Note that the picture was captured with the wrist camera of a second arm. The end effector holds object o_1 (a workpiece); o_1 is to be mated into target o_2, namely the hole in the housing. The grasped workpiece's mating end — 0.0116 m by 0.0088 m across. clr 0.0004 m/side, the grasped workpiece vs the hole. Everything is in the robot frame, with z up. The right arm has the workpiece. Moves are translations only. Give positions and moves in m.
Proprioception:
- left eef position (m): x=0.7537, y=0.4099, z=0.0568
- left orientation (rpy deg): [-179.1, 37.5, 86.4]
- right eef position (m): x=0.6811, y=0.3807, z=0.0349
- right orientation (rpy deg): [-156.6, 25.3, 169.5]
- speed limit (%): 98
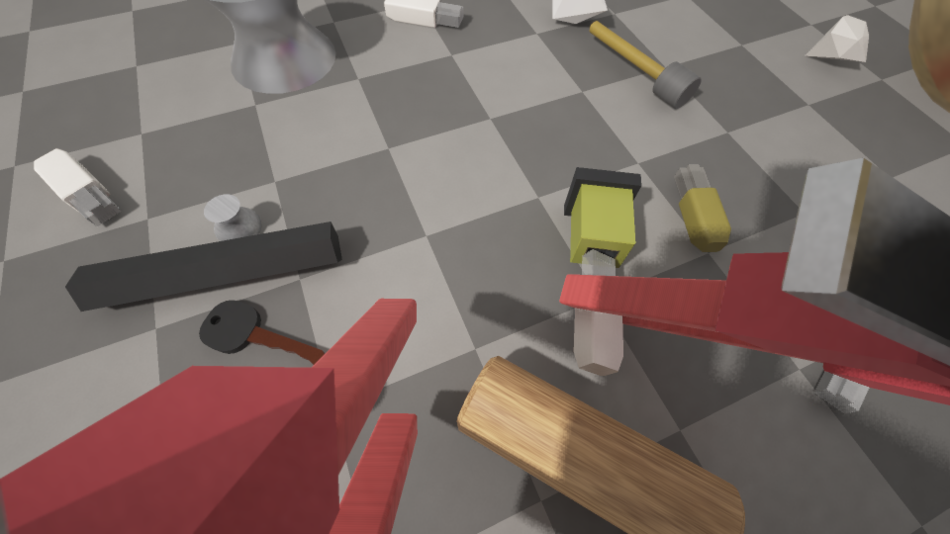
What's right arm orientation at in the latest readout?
[-156.6, 25.3, 169.5]
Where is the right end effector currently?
x=0.6811, y=0.3807, z=0.0349
